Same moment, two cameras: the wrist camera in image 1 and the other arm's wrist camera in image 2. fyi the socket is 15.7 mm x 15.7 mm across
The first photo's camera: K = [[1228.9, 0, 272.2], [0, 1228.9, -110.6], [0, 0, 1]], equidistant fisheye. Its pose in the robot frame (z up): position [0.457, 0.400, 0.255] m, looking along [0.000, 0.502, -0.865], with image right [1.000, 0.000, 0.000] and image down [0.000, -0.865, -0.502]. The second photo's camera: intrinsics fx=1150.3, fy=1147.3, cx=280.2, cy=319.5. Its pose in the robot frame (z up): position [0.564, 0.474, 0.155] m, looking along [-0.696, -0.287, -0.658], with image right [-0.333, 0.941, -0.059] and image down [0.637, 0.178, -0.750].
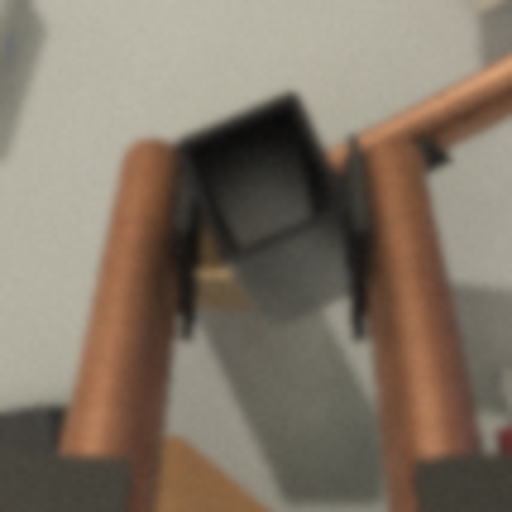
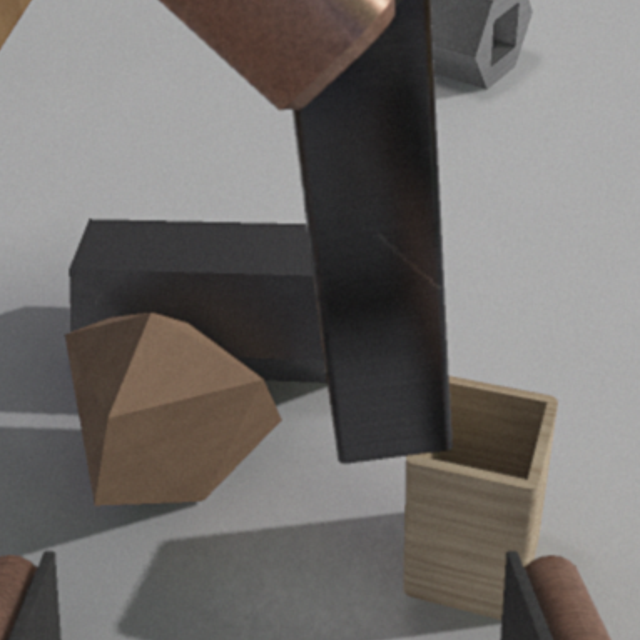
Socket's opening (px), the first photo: [230, 229]
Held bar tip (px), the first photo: [294, 274]
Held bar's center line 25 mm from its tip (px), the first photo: [287, 255]
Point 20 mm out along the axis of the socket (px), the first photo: [226, 200]
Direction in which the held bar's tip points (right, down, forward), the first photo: [0.06, 0.42, 0.90]
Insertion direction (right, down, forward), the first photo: [0.00, 0.50, 0.87]
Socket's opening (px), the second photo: [483, 428]
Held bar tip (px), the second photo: [388, 419]
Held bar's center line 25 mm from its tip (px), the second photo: [374, 266]
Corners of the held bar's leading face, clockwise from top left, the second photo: [327, 391], [434, 377], [453, 450], [338, 465]
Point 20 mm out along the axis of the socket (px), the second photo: [491, 325]
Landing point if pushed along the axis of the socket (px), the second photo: [388, 470]
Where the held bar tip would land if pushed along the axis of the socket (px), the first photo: [293, 286]
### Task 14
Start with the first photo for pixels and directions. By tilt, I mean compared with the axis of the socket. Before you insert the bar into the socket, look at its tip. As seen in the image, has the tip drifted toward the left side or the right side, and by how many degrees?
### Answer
The right side, 3 degrees
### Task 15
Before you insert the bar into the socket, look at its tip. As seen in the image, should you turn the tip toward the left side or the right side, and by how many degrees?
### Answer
The left side, 3 degrees
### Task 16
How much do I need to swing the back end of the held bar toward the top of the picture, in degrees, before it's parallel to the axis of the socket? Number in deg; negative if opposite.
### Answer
5
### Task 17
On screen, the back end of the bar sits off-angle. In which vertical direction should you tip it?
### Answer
Up
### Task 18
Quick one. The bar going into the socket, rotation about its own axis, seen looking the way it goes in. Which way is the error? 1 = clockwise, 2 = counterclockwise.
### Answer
2
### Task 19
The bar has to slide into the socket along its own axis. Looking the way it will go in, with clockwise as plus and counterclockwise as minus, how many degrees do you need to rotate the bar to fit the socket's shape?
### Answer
+23°
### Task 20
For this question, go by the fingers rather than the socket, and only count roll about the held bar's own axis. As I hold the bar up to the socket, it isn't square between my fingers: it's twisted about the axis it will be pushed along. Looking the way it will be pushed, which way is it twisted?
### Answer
Counterclockwise
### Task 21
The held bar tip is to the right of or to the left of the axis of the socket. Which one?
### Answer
Right
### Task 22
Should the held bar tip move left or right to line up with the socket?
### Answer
Left
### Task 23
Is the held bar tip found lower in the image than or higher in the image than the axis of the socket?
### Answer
Lower
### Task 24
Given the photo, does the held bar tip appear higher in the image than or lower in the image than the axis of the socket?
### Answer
Lower
